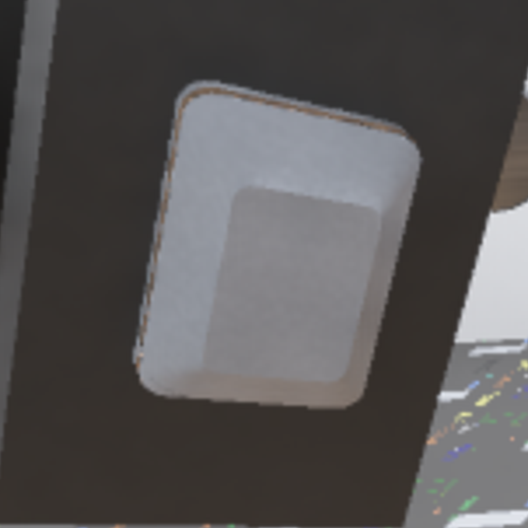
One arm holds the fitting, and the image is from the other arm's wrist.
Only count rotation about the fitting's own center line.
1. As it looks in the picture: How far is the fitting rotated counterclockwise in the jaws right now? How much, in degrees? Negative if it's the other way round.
-16
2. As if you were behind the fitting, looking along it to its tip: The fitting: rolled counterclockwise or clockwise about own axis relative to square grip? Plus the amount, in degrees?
counterclockwise, 16 deg
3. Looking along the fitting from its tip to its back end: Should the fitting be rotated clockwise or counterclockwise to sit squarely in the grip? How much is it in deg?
counterclockwise, 16 deg
